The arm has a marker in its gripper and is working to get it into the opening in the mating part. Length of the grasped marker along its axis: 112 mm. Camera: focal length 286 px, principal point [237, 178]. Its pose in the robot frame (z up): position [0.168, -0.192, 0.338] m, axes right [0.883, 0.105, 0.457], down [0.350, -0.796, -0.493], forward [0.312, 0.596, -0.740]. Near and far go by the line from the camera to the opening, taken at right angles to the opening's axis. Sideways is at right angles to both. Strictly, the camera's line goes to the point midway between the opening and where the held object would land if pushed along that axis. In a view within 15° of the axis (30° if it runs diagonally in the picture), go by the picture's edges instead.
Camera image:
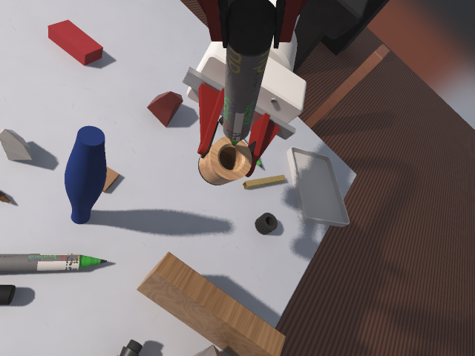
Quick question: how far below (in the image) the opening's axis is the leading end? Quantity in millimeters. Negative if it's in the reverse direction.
-6.8
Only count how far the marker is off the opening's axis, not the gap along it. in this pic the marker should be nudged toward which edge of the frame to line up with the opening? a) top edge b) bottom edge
b
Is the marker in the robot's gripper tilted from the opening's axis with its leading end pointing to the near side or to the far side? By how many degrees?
11° to the far side
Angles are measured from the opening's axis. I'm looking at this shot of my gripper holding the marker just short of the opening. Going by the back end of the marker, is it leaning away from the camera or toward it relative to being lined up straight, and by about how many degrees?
Toward the camera, 11°
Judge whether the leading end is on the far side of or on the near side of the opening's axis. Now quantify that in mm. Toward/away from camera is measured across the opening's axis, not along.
6.4 mm to the far side
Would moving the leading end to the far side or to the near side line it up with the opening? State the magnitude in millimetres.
6.4 mm to the near side
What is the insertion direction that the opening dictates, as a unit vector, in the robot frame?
[0.00, 0.39, -0.92]
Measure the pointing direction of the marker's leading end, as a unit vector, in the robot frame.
[0.33, 0.35, -0.88]
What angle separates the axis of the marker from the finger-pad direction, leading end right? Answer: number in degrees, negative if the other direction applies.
-5
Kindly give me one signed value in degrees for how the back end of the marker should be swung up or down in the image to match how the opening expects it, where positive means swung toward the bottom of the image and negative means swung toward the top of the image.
+16°
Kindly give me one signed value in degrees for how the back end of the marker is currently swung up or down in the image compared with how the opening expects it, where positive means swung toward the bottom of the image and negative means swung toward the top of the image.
-16°
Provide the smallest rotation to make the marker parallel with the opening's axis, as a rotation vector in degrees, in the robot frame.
[2, 18, 8]
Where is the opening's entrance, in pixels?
[231, 157]
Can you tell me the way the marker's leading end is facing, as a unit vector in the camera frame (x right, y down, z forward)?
[-0.07, 0.27, 0.96]
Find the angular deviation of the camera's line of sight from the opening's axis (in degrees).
24
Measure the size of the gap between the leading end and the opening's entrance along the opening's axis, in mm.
0.4
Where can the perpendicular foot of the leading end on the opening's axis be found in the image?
[231, 157]
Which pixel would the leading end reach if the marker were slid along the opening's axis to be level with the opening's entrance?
[233, 145]
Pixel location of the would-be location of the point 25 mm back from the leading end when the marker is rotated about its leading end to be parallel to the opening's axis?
[248, 134]
